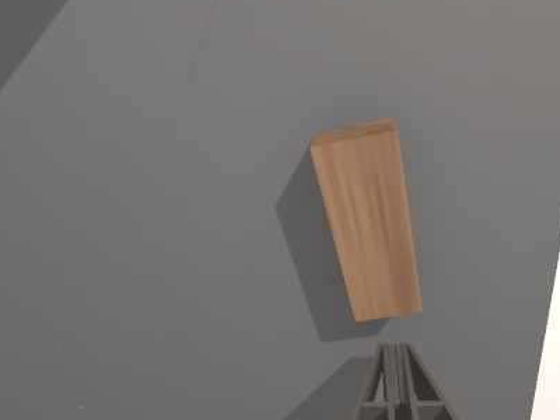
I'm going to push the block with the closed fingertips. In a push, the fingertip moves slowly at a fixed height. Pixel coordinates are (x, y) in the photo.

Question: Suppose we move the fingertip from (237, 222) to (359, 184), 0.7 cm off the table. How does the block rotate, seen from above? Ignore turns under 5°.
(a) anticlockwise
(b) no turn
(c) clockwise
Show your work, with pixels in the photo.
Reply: In the photo, it goes mostly right.
The center of mass is at (372, 228).
The push's line passes above the center of mass.
Pushing right, above the center of mass, turns it clockwise.
Answer: c
